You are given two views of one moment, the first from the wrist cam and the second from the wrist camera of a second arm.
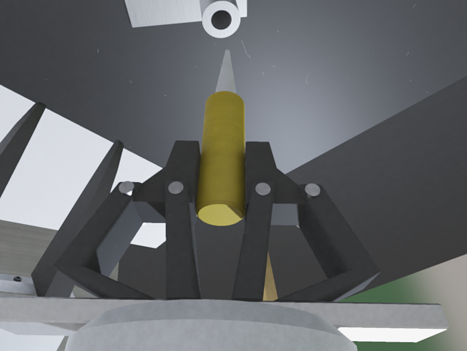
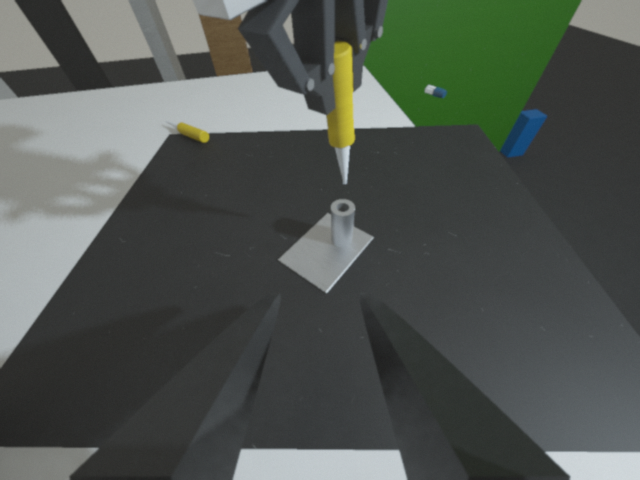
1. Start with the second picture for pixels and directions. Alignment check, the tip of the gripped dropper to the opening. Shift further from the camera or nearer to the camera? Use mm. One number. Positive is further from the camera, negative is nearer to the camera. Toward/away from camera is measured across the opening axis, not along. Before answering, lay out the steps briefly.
The second picture: tip at [345, 183], opening at [342, 207]
The first picture: tip at [227, 51], opening at [221, 20]
Let g be the gap along the axis, d the offset away from the second picture's camera, and s the offset to the right in the second picture
s ≈ 0.9 mm
In the second picture it looks 18.7 mm out along the axis: 0.73 g + 0.69 d = 18.7
In the first picture it looks -0.2 mm across the axis (right is positive): 0.9 d + 0.43 s = -0.2
Solving: g = 26.2 mm, d = -0.7 mm
Answer: +0.7
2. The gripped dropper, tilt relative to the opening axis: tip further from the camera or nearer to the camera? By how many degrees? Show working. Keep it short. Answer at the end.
If it were straight, the gripped dropper would be seen about 52° from end-on
It's seen about 45° from end-on
Its back end leans 52 - 45 = 7° nearer to the camera, so its tip points further from the camera
Answer: Further, 7 deg
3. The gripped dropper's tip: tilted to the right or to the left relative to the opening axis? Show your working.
Tip at [345, 183]
50 mm back along its center line: [340, 124]
If it were straight, that would be at [348, 119]
The difference has a component of 7.3 px to the left
At about 1.61 px/mm, that's 7.3 / 1.61 = 4.5 mm
Its back end leans asin(4.5 / 50) = 5° that way, so its tip points to the right
Answer: Right
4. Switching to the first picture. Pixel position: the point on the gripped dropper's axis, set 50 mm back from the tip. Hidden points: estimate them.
[224, 125]
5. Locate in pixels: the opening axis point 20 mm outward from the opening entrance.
[225, 41]
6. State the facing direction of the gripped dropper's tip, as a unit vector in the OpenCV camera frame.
[0.02, -0.81, 0.59]
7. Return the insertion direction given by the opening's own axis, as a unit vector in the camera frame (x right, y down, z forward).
[-0.13, -0.81, 0.58]
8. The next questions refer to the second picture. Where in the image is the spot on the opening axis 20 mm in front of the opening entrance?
[343, 188]
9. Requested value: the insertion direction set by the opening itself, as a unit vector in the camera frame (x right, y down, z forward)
[0.04, 0.64, 0.77]
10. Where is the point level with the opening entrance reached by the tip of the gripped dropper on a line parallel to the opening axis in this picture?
[343, 207]
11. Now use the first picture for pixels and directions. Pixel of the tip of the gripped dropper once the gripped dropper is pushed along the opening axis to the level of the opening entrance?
[221, 22]
